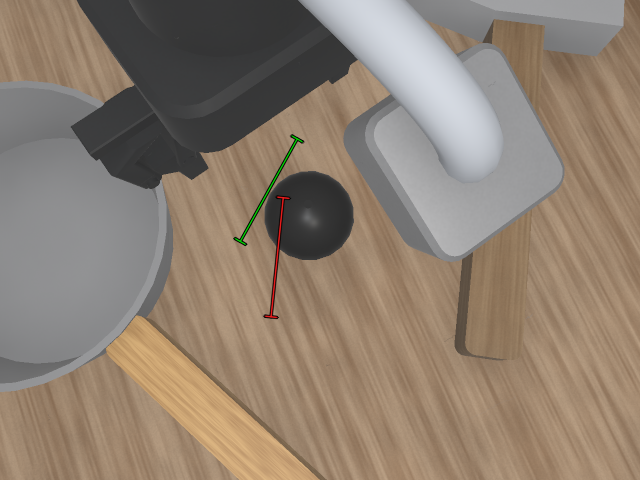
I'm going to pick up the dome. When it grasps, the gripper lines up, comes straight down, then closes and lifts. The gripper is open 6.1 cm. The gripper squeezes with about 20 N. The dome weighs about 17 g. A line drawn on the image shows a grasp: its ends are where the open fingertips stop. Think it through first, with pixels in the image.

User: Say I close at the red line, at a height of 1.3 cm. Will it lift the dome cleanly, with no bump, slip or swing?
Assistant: Open fingertips: (271, 316) and (283, 197)
Way in: a finger hits the dome at (296, 193).
Answer: No.
